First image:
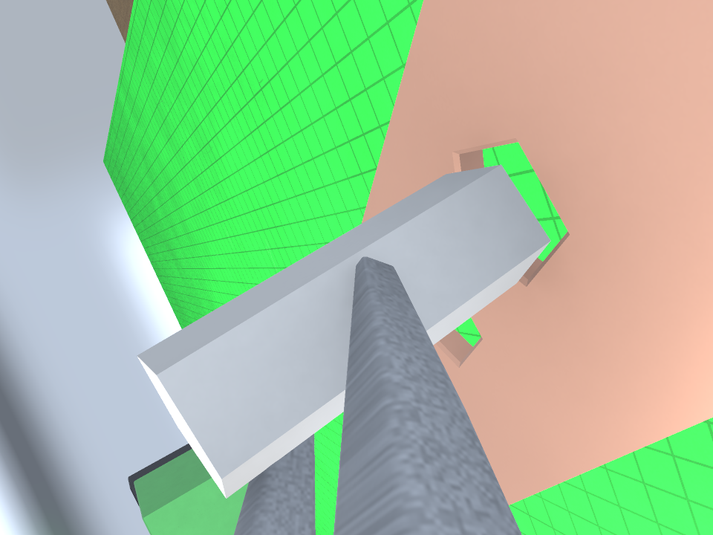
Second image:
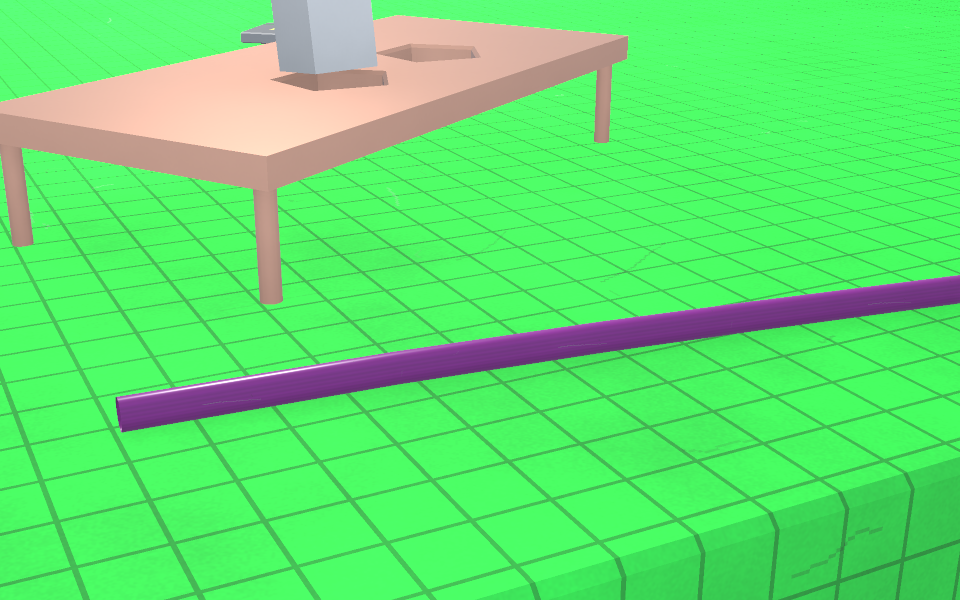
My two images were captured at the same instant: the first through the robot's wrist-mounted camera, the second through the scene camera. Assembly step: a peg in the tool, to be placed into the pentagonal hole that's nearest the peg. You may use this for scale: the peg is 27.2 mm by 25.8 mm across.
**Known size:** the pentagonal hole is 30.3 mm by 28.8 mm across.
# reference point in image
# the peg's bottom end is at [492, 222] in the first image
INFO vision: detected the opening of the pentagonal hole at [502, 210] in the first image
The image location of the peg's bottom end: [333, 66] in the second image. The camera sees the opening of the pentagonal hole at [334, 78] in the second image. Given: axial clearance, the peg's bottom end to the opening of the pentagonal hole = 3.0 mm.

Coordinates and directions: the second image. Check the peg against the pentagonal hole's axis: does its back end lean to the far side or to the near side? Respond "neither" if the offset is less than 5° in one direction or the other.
neither

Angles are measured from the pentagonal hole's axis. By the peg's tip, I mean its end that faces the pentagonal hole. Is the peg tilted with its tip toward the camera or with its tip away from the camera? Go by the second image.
It's tilted 4° with its tip toward the camera.

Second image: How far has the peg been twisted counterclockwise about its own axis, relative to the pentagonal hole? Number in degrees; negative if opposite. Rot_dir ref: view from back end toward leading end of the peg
0

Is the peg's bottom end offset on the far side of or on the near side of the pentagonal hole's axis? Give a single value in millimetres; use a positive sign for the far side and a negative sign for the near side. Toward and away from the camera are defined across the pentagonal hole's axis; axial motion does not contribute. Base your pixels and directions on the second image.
1.3

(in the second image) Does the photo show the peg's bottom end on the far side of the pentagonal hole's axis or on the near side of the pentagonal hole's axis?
far side

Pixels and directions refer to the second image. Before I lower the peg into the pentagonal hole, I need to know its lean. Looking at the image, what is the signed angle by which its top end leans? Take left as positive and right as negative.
4°

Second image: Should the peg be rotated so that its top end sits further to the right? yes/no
yes
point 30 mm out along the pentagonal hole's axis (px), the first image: [382, 271]
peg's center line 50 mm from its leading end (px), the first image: [290, 356]
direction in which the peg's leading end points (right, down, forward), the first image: [0.77, -0.48, 0.41]
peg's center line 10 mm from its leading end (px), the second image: [329, 28]
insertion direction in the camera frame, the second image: [0.00, 0.93, 0.36]
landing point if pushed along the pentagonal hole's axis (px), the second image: [334, 77]
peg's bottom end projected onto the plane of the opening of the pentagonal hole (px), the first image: [503, 216]

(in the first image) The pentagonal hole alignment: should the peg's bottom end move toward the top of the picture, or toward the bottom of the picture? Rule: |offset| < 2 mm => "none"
none

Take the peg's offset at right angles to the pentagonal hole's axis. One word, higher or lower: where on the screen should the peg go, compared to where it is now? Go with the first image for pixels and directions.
higher
